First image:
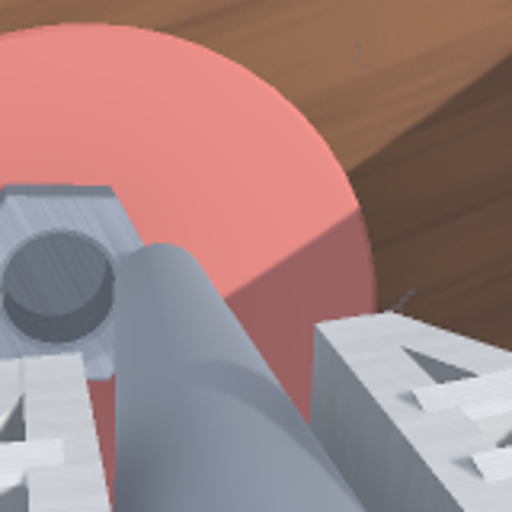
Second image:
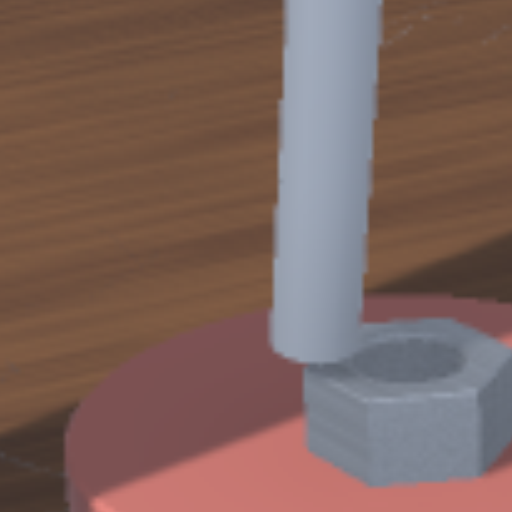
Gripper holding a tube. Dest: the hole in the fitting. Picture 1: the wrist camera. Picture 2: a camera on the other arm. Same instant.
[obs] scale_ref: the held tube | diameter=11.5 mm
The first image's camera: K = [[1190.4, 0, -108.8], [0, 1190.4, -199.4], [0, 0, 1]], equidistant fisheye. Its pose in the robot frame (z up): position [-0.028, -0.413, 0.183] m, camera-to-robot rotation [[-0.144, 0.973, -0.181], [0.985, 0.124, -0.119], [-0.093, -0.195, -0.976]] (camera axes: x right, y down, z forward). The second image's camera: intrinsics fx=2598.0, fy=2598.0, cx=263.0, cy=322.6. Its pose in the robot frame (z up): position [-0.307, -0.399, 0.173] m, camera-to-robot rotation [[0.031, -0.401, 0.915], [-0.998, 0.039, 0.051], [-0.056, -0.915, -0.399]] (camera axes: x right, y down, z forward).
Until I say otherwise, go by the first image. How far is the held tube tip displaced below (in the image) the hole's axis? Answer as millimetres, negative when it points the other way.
-0.7
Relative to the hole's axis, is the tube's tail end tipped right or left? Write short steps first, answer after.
Tip at x=159, y=288
50 mm back along its center line: x=183, y=364
If it were straight, that would be at x=233, y=407
The difference has a component of 51.6 px left
At about 11.75 px/mm, that's 51.6 / 11.75 = 4.4 mm
Its tail end leans asin(4.4 / 50) = 5° that way, so its tip points right
Answer: Left
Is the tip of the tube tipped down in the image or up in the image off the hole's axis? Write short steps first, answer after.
Tip at x=159, y=288
50 mm back along its center line: x=183, y=364
If it were straight, that would be at x=233, y=407
The difference has a component of 45.1 px up in the image
At about 11.07 px/mm, that's 45.1 / 11.07 = 4.1 mm
Its tail end leans asin(4.1 / 50) = 5° that way, so its tip points down in the image
Answer: Down
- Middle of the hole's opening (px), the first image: x=58, y=290
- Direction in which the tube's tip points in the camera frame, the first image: [0.18, 0.27, 0.95]
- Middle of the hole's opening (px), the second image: x=409, y=356
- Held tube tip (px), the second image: x=315, y=342
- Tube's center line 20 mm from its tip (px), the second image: x=322, y=203
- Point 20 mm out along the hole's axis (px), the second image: x=404, y=214
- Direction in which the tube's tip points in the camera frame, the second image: [-0.04, 0.89, 0.46]
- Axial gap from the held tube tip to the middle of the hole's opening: 3.7 mm
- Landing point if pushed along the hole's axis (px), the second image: x=316, y=368
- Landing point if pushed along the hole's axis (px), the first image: x=156, y=282
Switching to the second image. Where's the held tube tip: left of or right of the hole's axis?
Left
